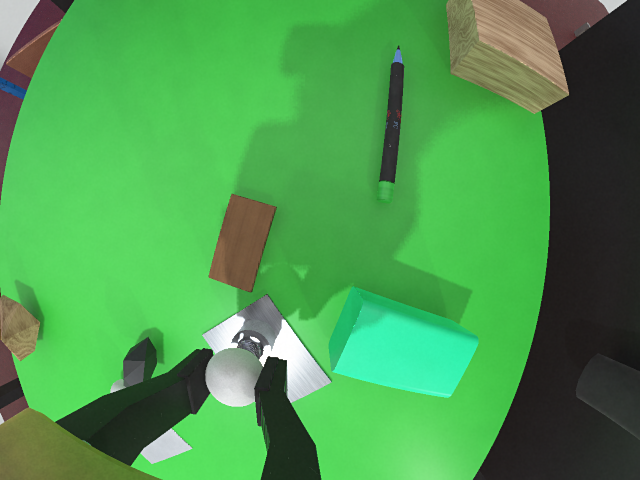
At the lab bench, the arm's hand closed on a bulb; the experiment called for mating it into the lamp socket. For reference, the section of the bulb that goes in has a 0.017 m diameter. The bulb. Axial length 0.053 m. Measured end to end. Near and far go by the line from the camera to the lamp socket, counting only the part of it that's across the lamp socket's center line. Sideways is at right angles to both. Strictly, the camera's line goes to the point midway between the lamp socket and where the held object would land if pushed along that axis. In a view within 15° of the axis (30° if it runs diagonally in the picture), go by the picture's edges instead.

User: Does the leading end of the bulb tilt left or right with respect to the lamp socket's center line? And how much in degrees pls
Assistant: 1° left
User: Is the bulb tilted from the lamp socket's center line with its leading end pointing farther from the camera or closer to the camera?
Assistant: farther
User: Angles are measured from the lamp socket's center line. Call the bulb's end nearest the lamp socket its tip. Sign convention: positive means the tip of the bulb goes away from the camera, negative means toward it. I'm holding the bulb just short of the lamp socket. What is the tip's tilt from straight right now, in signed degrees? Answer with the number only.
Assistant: 3
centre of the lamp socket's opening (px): (250, 348)
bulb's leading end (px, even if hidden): (249, 351)
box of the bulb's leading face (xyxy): [237, 340, 260, 361]
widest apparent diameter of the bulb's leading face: 24 px
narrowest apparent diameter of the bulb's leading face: 20 px
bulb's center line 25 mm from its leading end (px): (240, 367)
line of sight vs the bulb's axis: 26°
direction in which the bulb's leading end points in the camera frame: [-0.06, 0.02, 1.00]
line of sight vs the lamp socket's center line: 28°
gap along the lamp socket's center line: 4 mm
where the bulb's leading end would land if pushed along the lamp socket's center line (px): (250, 349)
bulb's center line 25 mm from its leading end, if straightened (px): (238, 369)
